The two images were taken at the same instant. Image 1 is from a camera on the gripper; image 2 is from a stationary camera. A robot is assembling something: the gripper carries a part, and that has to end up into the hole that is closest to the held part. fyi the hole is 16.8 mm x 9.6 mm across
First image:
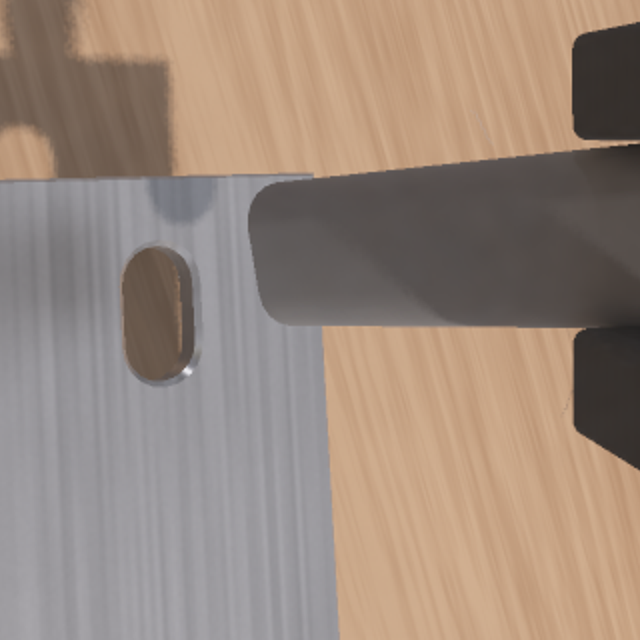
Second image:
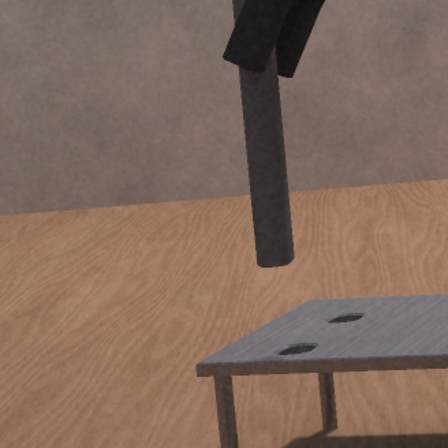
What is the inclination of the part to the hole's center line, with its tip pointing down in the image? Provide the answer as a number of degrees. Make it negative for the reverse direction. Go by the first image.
-0.7
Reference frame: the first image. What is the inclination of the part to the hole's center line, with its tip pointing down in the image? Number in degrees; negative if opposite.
-0.7
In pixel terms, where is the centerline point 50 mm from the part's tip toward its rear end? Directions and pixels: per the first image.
(595, 238)
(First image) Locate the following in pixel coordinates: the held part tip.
(283, 253)
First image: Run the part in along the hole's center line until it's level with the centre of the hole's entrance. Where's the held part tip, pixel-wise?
(171, 262)
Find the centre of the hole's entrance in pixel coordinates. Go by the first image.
(162, 313)
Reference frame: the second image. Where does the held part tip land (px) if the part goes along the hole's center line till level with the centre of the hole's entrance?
(284, 353)
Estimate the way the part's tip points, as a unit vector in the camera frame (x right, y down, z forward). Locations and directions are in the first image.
[-0.72, 0.08, 0.69]
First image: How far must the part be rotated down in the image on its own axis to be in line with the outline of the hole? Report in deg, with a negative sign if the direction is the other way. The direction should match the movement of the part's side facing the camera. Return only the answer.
-8.0
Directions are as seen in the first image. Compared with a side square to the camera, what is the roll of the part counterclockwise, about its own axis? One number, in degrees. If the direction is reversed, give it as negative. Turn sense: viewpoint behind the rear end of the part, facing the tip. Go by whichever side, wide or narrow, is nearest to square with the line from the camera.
8.8
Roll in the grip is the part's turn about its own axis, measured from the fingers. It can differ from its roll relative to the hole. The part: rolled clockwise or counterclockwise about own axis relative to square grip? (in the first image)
counterclockwise
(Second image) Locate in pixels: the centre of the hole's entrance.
(296, 348)
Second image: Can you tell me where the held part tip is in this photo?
(276, 264)
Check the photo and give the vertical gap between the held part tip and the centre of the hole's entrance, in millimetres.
25 mm
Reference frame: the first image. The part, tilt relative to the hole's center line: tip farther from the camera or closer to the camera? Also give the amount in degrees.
closer, 0.3 degrees
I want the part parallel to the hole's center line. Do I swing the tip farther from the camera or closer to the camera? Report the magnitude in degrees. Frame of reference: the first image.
farther, 0.3 degrees
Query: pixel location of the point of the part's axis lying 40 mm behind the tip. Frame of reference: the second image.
(262, 118)
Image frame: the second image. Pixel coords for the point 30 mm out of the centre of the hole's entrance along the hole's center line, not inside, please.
(286, 242)
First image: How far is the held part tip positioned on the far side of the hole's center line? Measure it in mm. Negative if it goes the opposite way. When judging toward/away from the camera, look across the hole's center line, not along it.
1
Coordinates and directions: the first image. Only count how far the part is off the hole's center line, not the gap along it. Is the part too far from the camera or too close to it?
Too far from the camera, by 1 mm.
